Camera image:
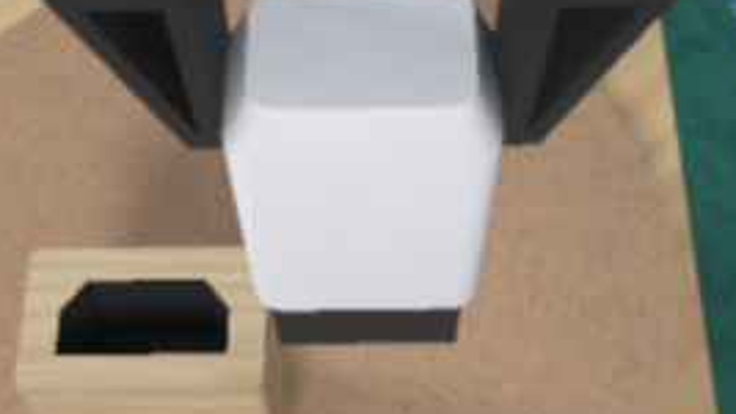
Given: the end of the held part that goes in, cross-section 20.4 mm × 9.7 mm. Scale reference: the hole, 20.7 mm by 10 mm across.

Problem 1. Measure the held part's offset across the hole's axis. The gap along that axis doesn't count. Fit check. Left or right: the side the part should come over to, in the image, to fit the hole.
Left
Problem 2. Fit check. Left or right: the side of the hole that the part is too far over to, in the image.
Right
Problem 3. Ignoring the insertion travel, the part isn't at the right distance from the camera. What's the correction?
Move it farther from the camera.
